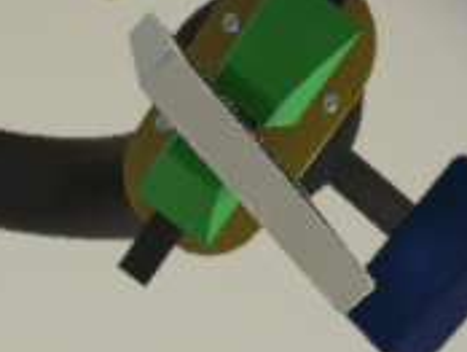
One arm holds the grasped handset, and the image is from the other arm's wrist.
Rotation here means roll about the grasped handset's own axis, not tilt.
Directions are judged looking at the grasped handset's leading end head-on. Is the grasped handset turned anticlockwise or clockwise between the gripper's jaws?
clockwise
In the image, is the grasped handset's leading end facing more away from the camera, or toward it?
toward
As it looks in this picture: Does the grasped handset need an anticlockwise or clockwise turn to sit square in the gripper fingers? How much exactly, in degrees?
anticlockwise, 11.6°
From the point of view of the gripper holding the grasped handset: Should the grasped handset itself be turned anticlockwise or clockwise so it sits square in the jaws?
clockwise
